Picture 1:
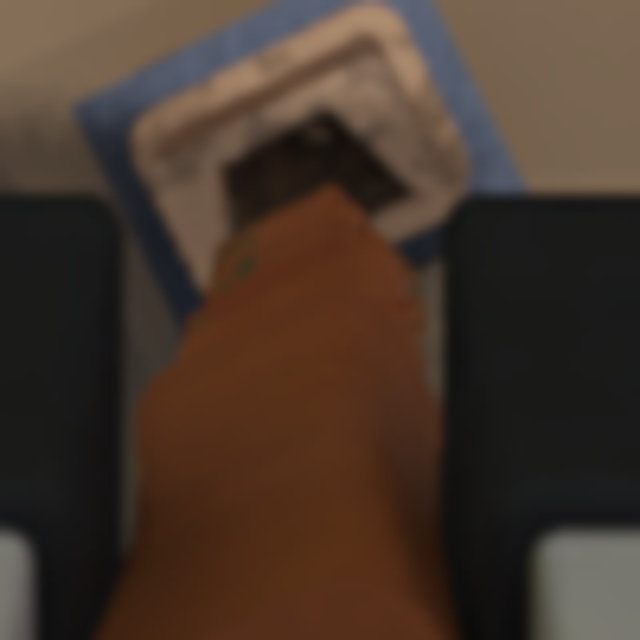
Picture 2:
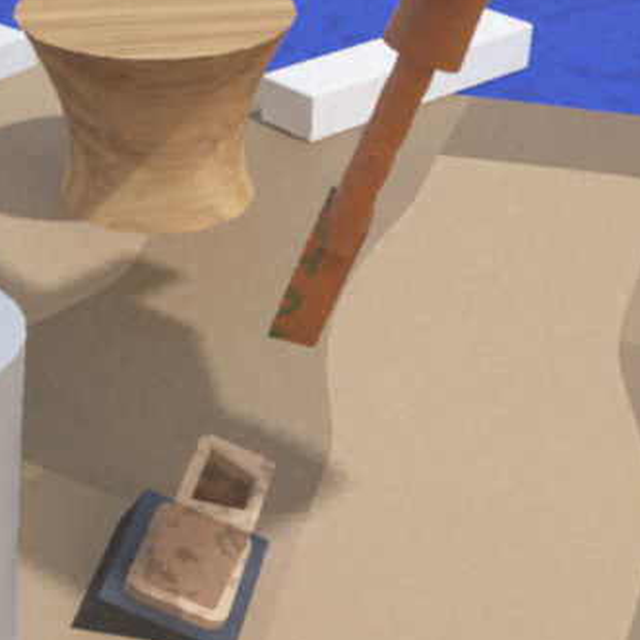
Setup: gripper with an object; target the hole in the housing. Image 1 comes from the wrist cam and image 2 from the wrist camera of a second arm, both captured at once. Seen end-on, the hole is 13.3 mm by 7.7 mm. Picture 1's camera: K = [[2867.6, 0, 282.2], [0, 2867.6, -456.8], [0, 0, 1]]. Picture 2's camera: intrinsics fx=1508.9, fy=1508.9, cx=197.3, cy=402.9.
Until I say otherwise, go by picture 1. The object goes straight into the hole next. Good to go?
Yes. It's lined up and straight, so push it straight in.
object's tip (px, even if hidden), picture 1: (300, 263)
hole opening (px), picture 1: (301, 189)
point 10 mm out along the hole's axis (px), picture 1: (301, 212)
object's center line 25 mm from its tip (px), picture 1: (296, 352)
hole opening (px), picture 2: (226, 480)
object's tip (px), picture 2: (296, 326)
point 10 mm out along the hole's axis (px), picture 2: (249, 429)
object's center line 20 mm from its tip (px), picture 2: (352, 202)
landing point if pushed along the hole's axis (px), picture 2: (227, 480)
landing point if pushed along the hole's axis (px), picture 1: (299, 190)
